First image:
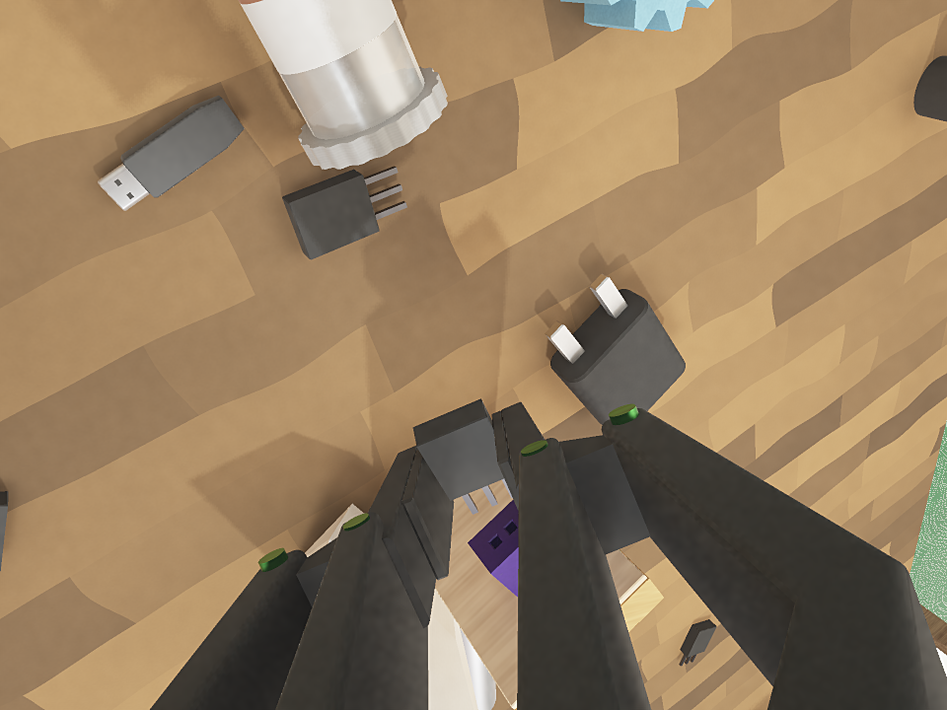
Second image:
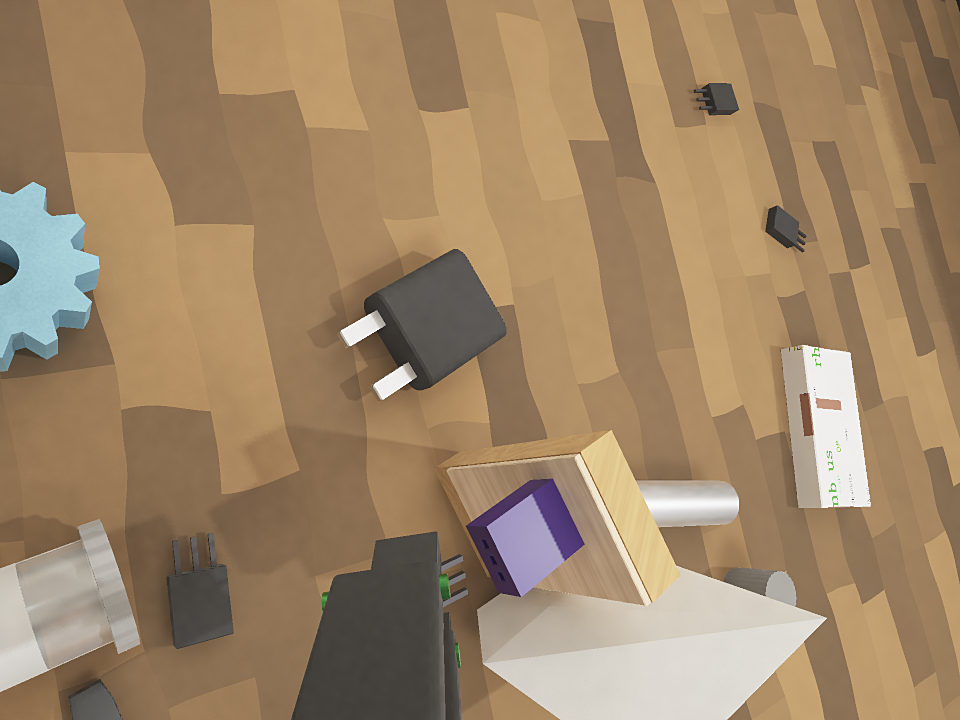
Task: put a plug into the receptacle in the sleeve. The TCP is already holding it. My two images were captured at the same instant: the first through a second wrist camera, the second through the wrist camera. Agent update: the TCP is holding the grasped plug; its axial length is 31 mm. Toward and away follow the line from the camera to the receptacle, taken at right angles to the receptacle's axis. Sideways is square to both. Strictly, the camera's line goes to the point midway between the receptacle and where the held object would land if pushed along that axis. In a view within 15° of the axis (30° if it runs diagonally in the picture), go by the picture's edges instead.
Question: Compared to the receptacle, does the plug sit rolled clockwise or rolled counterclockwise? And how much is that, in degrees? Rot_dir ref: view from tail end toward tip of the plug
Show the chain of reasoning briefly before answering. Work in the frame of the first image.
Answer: Across its tip, its midline runs from (472, 512) to (516, 493)
Matched to the receptacle, that would run from (474, 517) to (513, 488)
So it's rolled about 19° clockwise
Answer: 19° clockwise

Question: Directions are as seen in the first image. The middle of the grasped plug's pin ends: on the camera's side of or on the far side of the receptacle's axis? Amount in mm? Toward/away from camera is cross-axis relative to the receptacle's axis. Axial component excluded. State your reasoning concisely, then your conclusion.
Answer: The first image: tip at (494, 503), receptacle at (510, 527)
The second image: tip at (463, 574), receptacle at (492, 560)
Let g be the gap along the axis, d the offset away from the first image's camera, and s the offset to the right in the first image
s ≈ 1.3 mm
In the first image it looks 6.7 mm out along the axis: 0.59 g + 0.8 d - 0.01 s = 6.7
In the second image it looks 8.4 mm out along the axis: 0.91 g + 0.4 d - 0.13 s = 8.4
Solving: g = 8.5 mm, d = 2.1 mm
Answer: 2.1 mm to the far side

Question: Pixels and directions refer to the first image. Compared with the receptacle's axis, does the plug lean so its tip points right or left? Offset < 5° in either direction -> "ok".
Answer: Left

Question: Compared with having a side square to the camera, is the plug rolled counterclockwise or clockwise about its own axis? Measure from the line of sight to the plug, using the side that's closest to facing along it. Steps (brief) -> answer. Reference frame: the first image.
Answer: Across its tip, its midline runs from (472, 512) to (516, 493)
Square to the camera, that would run from (473, 515) to (515, 490)
So it's rolled about 10° clockwise
Answer: Clockwise

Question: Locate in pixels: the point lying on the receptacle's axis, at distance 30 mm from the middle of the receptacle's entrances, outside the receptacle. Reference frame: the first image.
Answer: (451, 467)

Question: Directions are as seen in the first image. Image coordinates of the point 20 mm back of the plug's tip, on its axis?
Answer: (465, 452)

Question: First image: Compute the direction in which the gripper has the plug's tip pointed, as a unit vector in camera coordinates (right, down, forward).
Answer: [0.34, 0.71, 0.62]

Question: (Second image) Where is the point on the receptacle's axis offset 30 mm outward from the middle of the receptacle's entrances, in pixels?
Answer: (405, 627)

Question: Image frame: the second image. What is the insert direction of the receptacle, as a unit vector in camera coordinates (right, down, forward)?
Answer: [0.74, -0.40, 0.54]

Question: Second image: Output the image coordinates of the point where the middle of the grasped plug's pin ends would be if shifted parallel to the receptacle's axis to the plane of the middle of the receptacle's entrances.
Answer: (486, 556)

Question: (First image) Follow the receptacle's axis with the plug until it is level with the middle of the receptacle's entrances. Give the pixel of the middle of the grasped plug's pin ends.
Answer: (509, 518)

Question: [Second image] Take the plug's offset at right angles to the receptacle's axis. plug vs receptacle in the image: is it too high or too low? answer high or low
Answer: high

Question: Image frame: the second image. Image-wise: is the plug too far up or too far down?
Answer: Too far up
